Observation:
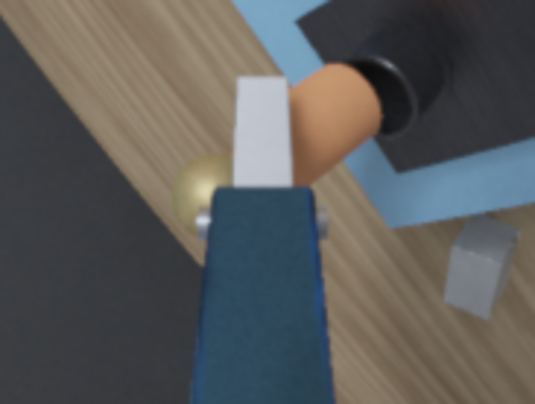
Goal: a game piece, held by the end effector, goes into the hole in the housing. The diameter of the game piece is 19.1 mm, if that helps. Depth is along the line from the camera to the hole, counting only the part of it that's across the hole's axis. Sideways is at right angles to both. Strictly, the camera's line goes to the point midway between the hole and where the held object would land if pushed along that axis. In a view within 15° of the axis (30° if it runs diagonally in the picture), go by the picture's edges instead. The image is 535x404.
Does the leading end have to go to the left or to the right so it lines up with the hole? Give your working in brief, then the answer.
Leading end at [348, 101], hole at [374, 98]
Gap along the axis ≈ 4.5 mm
Pushed straight in, it lands at [358, 91]
Its miss has a component of 16.6 px to the left
Scale that way ≈ 4.37 px/mm
Offset = 16.6 / 4.37 = 3.8 mm
Answer: Right

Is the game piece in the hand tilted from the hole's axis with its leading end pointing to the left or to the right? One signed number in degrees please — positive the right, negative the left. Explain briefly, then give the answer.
Leading end at [348, 101]
30 mm back along its center line: [252, 170]
If it were straight, that would be at [269, 181]
The difference has a component of 19.8 px to the left
At about 5.02 px/mm, that's 19.8 / 5.02 = 3.9 mm
Its rear end leans asin(3.9 / 30) = 7° that way, so its leading end points to the right
Answer: 7

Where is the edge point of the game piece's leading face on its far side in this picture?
[332, 119]

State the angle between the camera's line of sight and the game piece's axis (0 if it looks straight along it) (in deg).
52°

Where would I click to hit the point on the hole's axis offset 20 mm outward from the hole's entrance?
[326, 149]

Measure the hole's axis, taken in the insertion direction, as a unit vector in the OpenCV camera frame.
[0.60, -0.54, 0.59]

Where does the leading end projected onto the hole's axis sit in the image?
[364, 109]
